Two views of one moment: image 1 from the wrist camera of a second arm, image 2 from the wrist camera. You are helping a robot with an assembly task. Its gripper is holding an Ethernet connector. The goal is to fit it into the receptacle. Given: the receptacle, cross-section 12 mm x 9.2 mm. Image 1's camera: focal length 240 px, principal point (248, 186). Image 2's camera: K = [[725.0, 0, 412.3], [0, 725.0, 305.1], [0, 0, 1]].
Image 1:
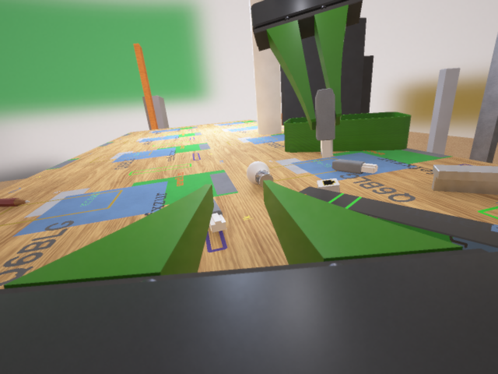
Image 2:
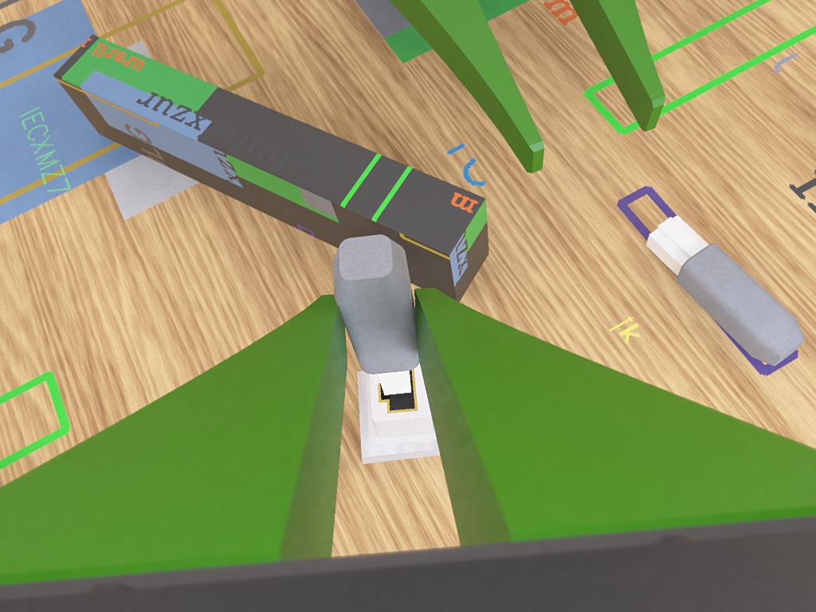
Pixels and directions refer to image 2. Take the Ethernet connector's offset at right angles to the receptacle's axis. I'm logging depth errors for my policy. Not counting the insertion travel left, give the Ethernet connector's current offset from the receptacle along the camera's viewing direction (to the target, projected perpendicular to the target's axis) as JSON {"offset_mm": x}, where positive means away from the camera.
{"offset_mm": -4}
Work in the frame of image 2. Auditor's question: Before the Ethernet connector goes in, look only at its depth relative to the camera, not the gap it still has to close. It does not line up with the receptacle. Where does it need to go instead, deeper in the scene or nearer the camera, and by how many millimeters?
Deeper in the scene, 4 mm
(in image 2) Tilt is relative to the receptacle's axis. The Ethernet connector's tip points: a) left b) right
b
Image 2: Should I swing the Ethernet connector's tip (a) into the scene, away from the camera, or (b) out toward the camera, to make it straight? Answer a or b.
a
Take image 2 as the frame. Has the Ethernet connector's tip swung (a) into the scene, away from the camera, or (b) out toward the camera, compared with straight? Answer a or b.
b
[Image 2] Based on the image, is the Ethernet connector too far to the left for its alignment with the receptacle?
Yes
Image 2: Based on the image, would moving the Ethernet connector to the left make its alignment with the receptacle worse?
Yes
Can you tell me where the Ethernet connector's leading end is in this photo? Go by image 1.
(325, 156)
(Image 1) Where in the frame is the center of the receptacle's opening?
(327, 182)
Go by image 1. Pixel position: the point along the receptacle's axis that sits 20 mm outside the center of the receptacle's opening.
(325, 160)
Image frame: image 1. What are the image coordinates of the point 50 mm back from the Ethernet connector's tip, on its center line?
(324, 94)
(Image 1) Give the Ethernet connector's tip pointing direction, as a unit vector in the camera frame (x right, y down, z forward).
[0.13, 0.92, 0.36]
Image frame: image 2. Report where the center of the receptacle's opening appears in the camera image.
(400, 389)
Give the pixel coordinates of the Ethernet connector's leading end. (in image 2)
(396, 372)
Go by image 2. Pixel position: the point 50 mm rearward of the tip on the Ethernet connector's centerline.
(368, 267)
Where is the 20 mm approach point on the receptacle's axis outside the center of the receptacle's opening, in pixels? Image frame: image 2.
(398, 362)
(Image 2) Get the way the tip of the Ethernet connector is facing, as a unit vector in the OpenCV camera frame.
[0.09, 0.48, 0.87]
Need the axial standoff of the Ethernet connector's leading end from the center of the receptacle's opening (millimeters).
23 mm
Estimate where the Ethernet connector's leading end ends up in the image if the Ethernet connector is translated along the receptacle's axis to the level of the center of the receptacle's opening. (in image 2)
(399, 402)
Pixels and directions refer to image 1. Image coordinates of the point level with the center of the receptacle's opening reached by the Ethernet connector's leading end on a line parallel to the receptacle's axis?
(327, 181)
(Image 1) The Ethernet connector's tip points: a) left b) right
a
